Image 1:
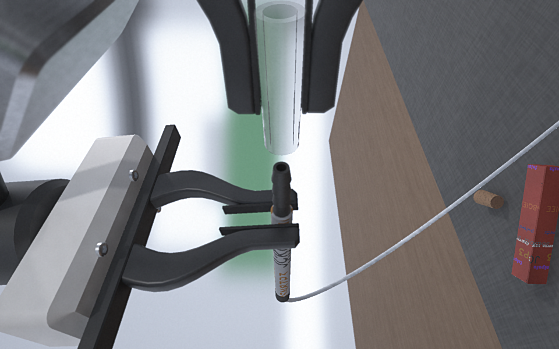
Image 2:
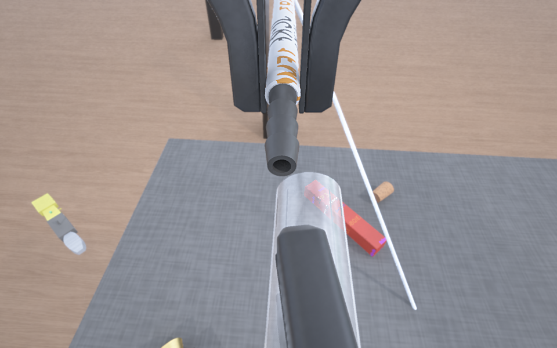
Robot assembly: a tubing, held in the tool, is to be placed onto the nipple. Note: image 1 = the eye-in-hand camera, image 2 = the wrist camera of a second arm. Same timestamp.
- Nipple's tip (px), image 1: (281, 167)
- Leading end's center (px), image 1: (281, 143)
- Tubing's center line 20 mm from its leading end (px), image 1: (281, 89)
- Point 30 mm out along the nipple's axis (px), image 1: (280, 85)
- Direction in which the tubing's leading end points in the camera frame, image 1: [0.02, 0.63, 0.78]
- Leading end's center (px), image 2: (308, 193)
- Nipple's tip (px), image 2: (281, 166)
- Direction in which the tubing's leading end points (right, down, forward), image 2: [0.06, -0.71, 0.70]
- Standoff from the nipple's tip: 6.3 mm
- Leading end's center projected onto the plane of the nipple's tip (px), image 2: (306, 167)
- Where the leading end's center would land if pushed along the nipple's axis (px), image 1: (282, 157)
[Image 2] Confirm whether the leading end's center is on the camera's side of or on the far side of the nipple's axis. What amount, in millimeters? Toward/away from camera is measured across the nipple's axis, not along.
0.5 mm to the far side
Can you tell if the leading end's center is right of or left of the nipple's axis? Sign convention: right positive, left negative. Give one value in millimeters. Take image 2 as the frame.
4.6
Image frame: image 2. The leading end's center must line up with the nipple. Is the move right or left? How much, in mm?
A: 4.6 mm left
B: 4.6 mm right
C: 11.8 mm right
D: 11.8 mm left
A
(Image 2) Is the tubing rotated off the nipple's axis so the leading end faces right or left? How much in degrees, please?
2° right
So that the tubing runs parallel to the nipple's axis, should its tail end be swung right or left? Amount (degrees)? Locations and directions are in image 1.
0°
